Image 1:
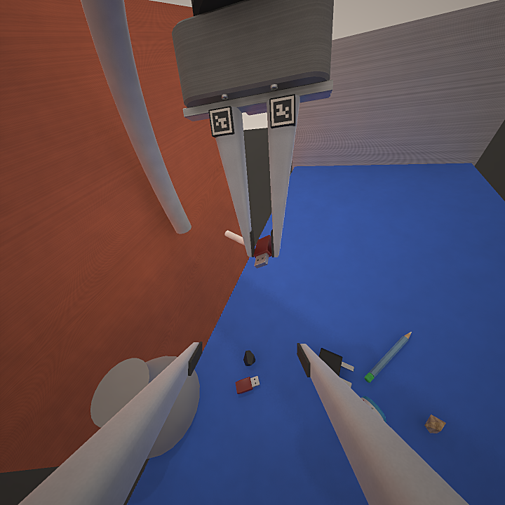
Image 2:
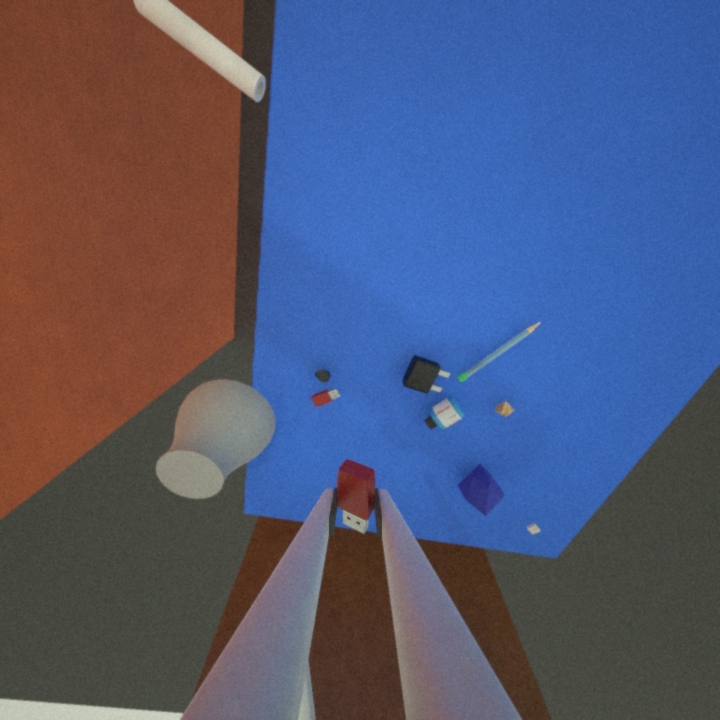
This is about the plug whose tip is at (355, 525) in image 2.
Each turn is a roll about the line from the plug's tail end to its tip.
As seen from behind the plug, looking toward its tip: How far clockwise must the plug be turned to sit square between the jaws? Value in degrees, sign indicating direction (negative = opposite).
-27
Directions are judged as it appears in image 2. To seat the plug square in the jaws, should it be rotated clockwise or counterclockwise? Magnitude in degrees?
27° counterclockwise
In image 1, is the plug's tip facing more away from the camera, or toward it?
toward
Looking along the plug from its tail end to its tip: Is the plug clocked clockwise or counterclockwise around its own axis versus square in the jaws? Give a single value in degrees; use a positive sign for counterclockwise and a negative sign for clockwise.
-27
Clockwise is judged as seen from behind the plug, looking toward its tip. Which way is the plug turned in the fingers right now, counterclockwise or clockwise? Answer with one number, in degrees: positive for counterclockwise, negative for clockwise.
-27
